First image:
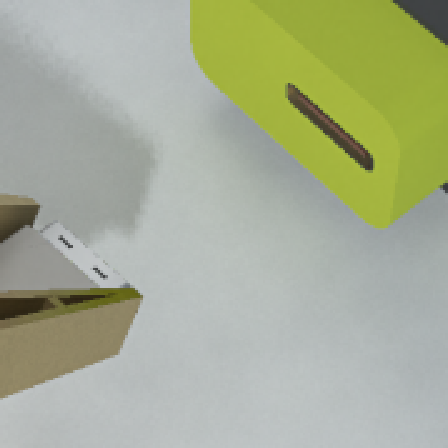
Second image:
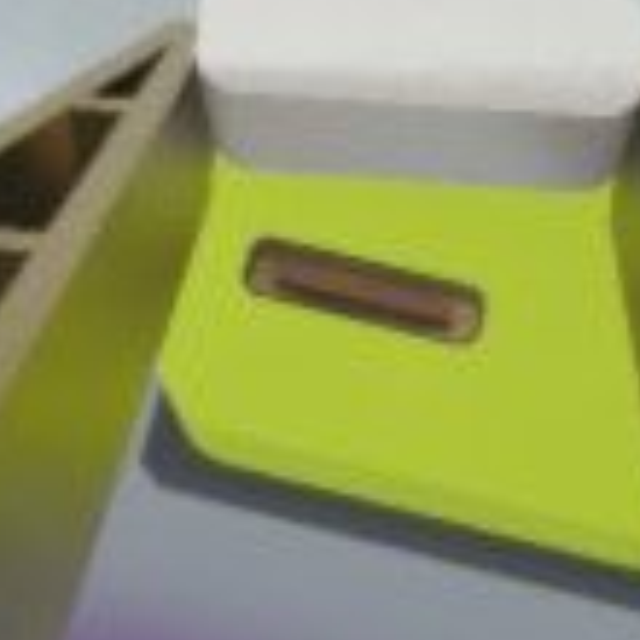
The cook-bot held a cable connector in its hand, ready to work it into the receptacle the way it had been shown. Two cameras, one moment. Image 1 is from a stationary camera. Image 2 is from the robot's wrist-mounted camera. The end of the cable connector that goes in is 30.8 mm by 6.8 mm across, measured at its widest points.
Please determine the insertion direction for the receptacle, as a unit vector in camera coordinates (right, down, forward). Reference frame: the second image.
[0.01, 0.29, 0.96]
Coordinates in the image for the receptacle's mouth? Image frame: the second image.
x=363, y=290
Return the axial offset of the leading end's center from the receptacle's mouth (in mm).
72.8
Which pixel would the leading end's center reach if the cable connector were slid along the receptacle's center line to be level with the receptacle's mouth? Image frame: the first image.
x=313, y=101
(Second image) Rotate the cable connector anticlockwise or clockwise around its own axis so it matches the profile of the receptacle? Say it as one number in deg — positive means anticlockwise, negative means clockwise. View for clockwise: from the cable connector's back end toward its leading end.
-10
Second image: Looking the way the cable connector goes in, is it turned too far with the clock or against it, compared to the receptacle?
Against it
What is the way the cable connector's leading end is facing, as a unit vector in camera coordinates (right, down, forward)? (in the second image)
[0.01, 0.29, 0.96]
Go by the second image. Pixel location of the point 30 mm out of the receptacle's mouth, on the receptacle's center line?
x=362, y=223
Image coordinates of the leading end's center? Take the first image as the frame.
x=94, y=259
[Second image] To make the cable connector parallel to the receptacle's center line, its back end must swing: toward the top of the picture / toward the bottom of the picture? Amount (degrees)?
0 degrees
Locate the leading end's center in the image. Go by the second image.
x=414, y=147
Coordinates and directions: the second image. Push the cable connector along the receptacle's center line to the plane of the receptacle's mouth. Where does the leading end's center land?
x=401, y=334
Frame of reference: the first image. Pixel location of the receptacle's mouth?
x=329, y=127
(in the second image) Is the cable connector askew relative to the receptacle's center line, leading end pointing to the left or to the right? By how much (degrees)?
0 degrees
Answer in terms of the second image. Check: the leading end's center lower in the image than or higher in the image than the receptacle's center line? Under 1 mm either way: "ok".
lower
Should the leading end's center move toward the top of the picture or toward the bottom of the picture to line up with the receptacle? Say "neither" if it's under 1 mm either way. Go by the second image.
up
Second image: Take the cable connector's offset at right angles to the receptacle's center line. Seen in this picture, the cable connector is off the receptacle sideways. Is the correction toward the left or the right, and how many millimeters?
Toward the left, 4.9 mm
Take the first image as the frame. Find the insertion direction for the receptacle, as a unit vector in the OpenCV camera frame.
[0.76, -0.51, 0.40]
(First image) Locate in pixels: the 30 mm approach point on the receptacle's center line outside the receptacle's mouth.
x=242, y=190
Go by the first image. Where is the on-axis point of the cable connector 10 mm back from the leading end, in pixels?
x=61, y=282
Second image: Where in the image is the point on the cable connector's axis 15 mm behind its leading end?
x=418, y=88
